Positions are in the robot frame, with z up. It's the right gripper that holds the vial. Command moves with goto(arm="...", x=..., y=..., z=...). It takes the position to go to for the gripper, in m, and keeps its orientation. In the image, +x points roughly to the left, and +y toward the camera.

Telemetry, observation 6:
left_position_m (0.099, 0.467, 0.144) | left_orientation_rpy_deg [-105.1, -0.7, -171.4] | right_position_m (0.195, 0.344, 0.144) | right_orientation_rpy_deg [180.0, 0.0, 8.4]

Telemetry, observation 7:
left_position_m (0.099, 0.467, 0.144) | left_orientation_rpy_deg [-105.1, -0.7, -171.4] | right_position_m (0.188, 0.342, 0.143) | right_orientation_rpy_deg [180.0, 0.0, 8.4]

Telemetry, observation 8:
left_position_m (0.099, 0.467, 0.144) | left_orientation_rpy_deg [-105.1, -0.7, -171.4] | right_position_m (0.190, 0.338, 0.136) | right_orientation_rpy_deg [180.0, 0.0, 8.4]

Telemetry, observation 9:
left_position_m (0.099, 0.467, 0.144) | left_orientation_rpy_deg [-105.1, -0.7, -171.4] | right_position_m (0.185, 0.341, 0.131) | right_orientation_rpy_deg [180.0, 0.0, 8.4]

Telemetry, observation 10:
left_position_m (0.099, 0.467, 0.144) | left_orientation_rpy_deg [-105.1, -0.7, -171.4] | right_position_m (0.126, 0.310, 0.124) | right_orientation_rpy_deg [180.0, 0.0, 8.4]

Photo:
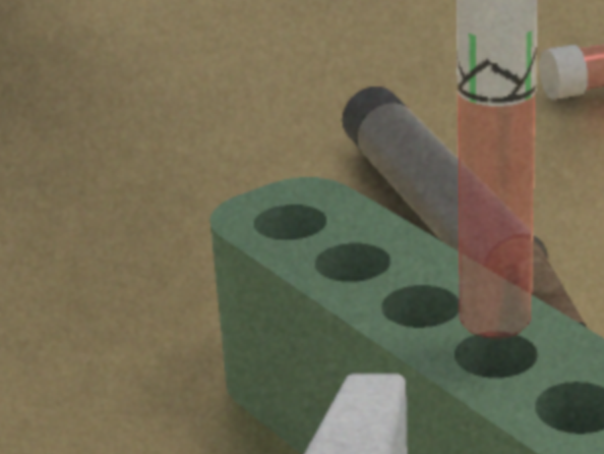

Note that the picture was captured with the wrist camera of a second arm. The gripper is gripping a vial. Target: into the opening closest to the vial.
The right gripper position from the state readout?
(0.126, 0.310, 0.124)

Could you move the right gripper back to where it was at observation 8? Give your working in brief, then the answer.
Now at (0.126, 0.310, 0.124)
Move by (0.064, 0.028, 0.012)
x: 0.126 + 0.064 = 0.190
y: 0.310 + 0.028 = 0.338
z: 0.124 + 0.012 = 0.136
So: goto(arm="right", x=0.190, y=0.338, z=0.136)

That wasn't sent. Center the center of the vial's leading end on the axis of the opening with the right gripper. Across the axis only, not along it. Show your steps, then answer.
Now at (0.126, 0.310, 0.124)
Move by (0.000, -0.001, 0.000)
x: 0.126 + 0.000 = 0.126
y: 0.310 - 0.001 = 0.309
z: 0.124 + 0.000 = 0.124
So: goto(arm="right", x=0.126, y=0.309, z=0.124)
